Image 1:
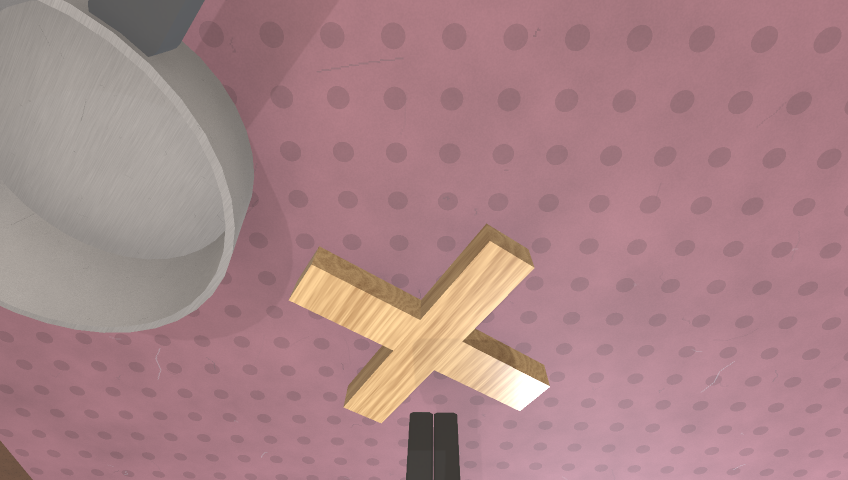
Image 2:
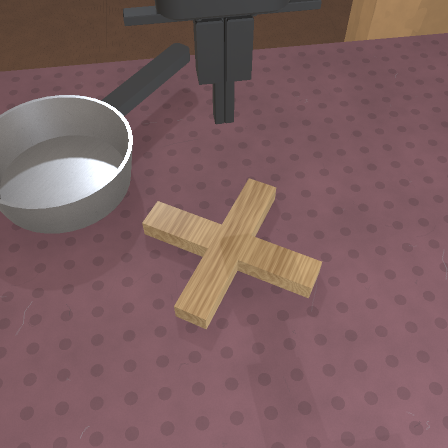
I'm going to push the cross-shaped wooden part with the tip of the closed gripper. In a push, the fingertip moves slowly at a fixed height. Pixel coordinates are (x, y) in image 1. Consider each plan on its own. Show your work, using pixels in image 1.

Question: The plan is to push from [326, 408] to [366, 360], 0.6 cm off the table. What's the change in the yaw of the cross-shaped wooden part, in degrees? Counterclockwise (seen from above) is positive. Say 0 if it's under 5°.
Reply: Center of mass: [427, 335]
Looking along the push, its line passes 1.8 cm left of the center of mass.
The fingertip meets that side 55° from head-on, so it slides along it, and the force ends up near the center of mass.
Answer: 0

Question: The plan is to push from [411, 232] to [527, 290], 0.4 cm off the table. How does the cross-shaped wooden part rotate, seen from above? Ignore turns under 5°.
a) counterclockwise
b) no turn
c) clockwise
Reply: Center of mass: [427, 335]
Looking along the push, its line passes 5.2 cm left of the center of mass.
Pushing on the left turns it clockwise.
Answer: c
